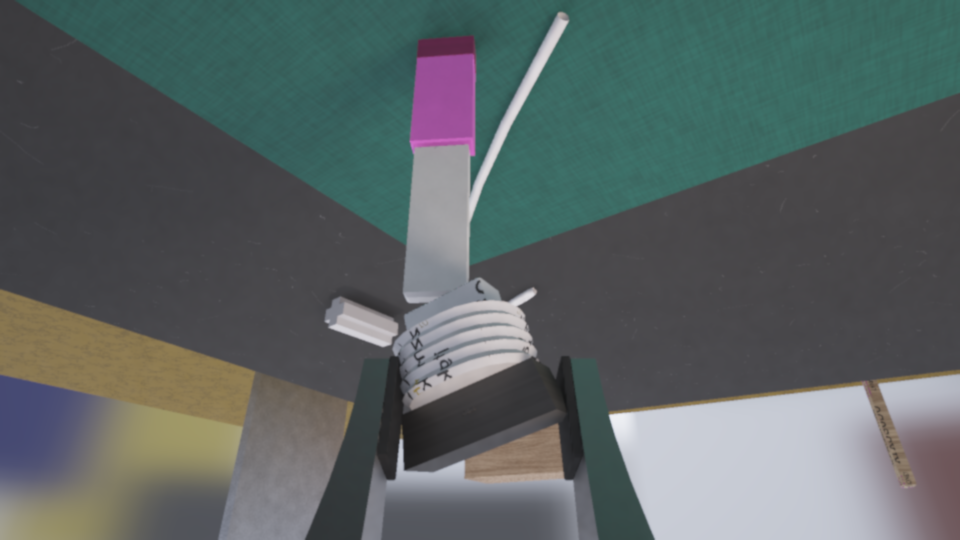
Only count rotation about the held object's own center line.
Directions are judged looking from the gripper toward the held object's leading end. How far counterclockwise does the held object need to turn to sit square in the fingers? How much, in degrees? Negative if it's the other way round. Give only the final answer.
-28
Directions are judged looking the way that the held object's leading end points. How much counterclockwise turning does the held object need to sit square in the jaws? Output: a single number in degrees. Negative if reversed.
-28
